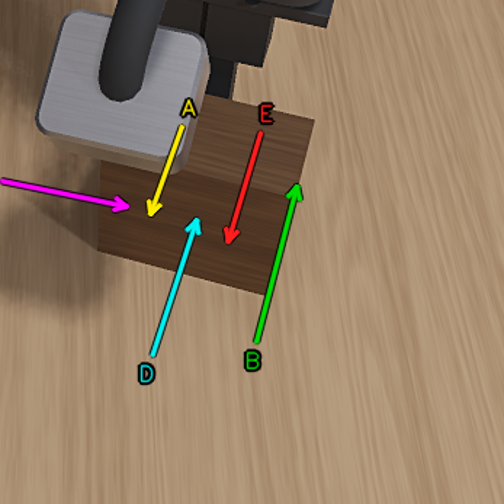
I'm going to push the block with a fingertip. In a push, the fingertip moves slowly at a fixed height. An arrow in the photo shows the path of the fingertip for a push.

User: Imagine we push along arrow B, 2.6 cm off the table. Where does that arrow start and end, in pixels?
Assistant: From (256, 341) to (297, 186)

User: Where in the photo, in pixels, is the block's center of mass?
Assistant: (201, 188)

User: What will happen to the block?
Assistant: It slides, and turns counterclockwise by about 50° (seen from above).
